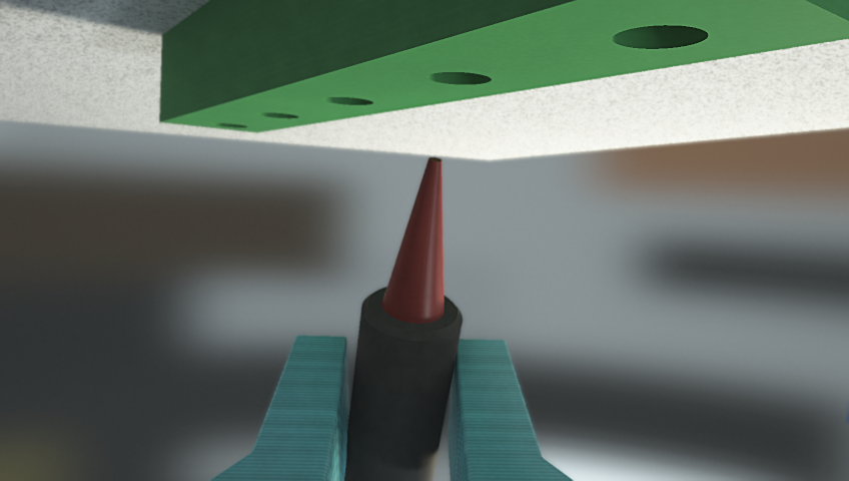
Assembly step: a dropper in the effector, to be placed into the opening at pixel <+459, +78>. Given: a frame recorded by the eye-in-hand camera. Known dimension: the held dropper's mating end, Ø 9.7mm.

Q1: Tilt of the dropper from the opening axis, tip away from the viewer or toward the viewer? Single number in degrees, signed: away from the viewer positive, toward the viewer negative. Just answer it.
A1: -21
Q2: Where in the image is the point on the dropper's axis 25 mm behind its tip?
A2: (412, 312)
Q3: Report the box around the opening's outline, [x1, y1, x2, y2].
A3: [426, 71, 491, 84]
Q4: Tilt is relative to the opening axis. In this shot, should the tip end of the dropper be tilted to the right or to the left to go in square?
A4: It should be tilted to the left.
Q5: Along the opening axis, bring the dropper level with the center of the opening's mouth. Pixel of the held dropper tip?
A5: (440, 58)
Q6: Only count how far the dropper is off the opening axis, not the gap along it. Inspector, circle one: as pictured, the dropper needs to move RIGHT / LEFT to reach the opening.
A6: Right
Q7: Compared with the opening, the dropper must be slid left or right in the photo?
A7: Right
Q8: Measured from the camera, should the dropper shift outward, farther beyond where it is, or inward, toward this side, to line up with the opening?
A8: Outward
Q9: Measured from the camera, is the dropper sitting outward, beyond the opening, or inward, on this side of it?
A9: Inward
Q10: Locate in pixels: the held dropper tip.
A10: (435, 159)
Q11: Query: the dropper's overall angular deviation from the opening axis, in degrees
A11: 22
